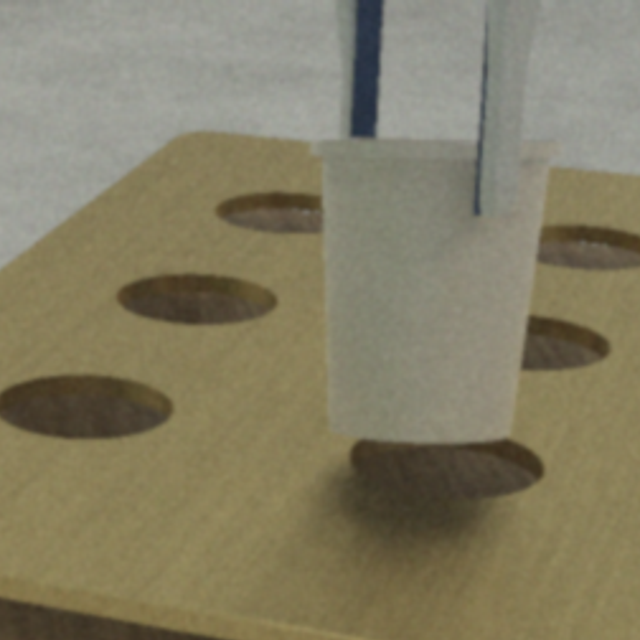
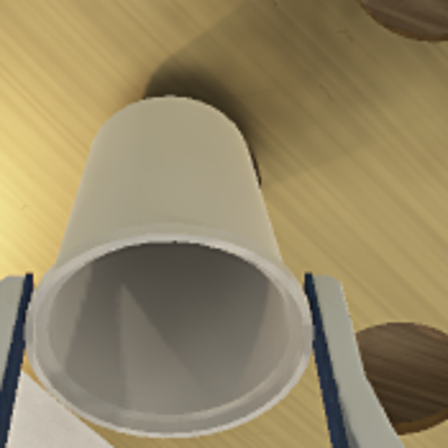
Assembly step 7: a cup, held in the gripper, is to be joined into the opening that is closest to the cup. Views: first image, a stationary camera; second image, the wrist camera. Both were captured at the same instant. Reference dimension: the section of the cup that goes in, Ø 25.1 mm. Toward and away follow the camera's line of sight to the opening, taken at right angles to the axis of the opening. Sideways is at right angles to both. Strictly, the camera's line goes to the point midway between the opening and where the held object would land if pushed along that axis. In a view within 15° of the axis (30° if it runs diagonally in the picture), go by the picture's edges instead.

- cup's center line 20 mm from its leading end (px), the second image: (168, 246)
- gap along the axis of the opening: 5.4 mm

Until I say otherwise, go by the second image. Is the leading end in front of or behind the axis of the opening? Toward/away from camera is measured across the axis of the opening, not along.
in front

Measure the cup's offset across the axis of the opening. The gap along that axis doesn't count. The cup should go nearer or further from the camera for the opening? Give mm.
Further, 4.6 mm.
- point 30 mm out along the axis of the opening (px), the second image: (128, 282)
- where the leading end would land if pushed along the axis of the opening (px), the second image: (176, 153)
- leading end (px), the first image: (418, 430)
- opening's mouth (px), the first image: (445, 461)
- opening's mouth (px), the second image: (177, 181)
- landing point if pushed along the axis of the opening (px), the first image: (414, 466)
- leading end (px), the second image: (168, 168)
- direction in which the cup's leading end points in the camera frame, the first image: [0.00, 0.97, 0.24]
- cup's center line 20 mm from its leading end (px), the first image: (427, 287)

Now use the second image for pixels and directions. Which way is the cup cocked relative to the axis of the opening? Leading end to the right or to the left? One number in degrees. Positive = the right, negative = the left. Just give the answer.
-14

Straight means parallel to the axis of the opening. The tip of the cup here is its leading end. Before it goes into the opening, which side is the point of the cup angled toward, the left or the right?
It's angled toward the left.

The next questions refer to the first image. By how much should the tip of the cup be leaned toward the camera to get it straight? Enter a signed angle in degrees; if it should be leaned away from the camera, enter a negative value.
-14°

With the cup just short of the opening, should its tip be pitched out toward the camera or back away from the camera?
Back away from the camera

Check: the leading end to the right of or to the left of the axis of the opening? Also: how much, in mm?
left, 4.2 mm

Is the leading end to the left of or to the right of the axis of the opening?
left
